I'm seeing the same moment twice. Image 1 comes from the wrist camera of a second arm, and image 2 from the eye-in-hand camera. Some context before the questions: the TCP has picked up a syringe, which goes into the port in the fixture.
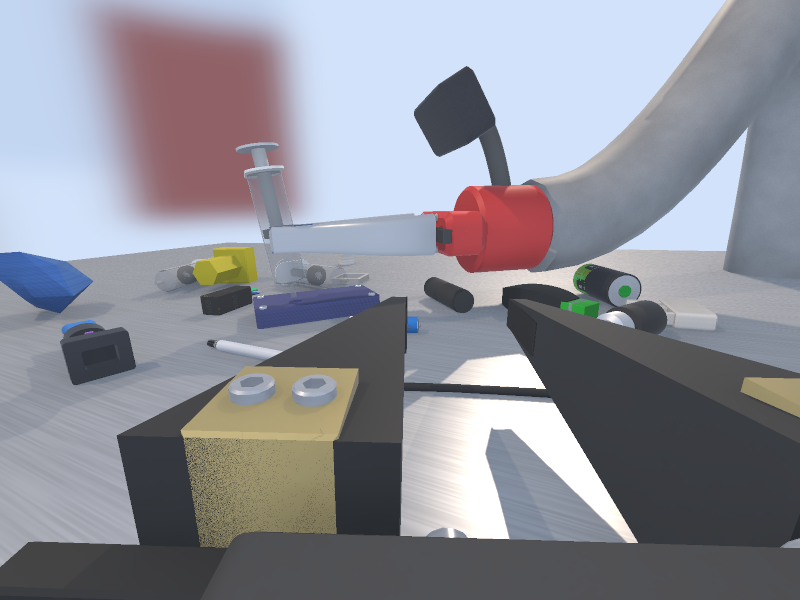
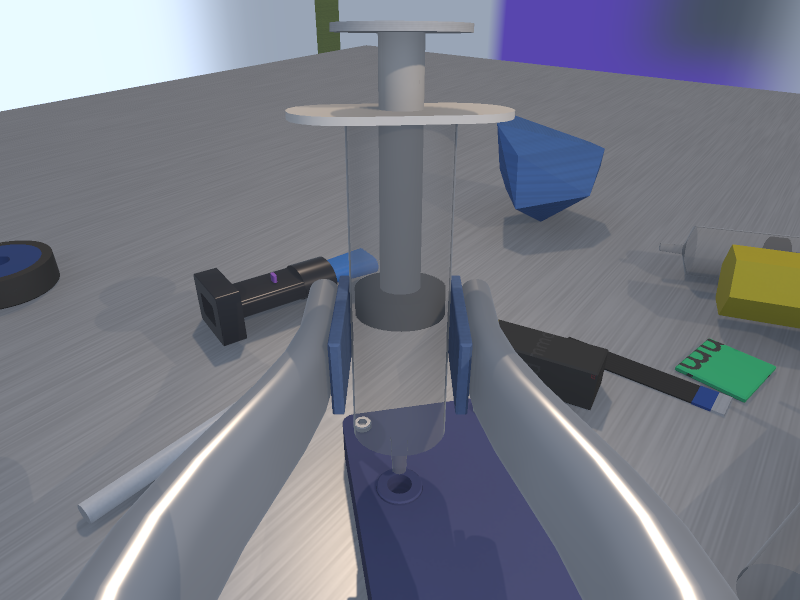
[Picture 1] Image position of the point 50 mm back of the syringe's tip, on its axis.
(277, 227)
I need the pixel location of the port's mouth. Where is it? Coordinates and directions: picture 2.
(399, 483)
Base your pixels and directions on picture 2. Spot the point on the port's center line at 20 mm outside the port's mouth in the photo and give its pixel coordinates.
(399, 424)
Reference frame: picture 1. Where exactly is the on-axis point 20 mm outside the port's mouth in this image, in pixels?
(294, 273)
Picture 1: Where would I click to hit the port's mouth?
(297, 300)
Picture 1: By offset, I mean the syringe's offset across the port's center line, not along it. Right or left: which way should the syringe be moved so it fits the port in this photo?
right
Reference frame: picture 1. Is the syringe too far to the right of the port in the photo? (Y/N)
N
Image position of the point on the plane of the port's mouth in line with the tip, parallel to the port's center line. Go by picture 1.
(294, 301)
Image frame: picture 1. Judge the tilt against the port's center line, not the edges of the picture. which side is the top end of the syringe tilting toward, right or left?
left
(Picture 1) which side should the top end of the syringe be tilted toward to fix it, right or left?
right
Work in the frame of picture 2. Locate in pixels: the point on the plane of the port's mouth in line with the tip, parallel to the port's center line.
(399, 478)
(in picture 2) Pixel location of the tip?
(399, 469)
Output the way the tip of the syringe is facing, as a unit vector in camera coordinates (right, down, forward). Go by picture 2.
[-0.01, 0.92, 0.40]
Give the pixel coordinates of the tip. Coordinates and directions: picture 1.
(294, 296)
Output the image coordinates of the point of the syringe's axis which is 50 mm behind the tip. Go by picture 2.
(400, 284)
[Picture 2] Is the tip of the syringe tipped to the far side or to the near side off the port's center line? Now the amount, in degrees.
near side, 8°
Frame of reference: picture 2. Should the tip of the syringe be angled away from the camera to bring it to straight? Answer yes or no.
yes
